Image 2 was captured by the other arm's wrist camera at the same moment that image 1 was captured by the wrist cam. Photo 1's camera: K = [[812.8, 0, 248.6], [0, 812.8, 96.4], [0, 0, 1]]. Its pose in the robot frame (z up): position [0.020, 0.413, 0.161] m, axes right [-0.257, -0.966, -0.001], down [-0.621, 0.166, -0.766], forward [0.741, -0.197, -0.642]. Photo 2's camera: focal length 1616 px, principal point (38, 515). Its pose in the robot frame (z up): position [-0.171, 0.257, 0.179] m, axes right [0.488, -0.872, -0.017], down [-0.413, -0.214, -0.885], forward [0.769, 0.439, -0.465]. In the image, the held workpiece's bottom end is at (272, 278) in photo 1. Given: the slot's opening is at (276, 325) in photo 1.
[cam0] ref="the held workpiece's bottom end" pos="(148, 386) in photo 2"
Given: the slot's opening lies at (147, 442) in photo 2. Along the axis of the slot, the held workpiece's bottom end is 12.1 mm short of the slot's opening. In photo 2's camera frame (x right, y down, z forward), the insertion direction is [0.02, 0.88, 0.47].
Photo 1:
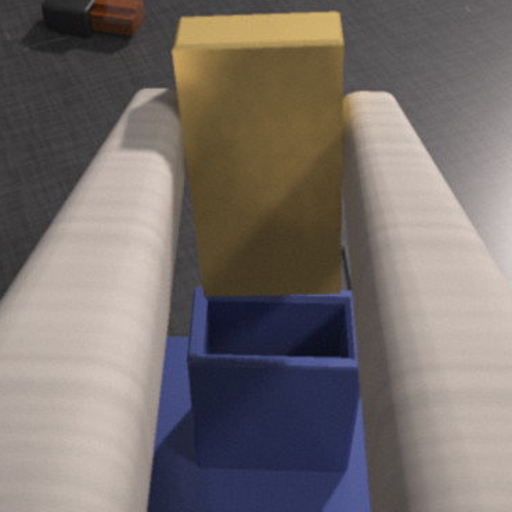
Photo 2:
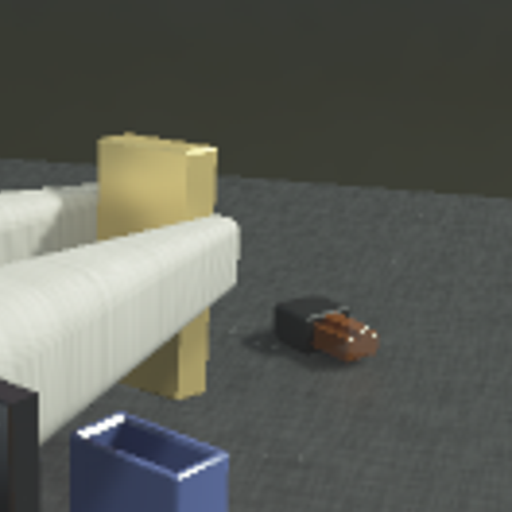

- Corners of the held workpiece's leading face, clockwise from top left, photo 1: (210, 263), (334, 261), (337, 293), (207, 296)
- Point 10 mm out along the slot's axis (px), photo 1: (277, 290)
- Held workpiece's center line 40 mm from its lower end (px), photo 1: (260, 81)
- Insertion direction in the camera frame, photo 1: [0.00, 0.77, 0.64]
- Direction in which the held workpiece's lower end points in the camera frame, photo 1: [0.06, 0.82, 0.57]
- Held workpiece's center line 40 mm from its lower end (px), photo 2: (155, 187)
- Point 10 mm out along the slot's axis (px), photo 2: (148, 398)
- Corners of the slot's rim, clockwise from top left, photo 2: (84, 433), (121, 417), (212, 452), (175, 470)
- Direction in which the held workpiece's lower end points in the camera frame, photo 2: [-0.01, 0.93, 0.37]
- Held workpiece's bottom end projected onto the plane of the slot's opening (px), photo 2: (147, 440)
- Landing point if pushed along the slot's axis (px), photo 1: (270, 320)
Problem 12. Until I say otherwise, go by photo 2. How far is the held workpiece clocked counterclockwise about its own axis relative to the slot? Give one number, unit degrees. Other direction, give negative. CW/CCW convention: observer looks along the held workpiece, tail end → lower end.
0
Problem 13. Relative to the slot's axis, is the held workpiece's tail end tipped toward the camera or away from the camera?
Away
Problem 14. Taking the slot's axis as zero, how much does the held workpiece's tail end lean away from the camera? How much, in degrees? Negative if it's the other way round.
6
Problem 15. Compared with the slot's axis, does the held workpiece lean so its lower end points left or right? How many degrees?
Left, 1°
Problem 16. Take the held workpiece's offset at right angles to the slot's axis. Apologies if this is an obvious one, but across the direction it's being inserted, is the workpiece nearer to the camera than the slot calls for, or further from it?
further
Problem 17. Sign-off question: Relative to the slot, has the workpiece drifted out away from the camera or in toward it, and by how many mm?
Out away from the camera, 1 mm
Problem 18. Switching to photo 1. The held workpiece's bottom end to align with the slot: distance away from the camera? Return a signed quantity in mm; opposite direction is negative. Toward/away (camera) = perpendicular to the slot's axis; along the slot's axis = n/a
-1
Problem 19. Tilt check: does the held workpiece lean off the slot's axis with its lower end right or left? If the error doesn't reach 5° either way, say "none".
none
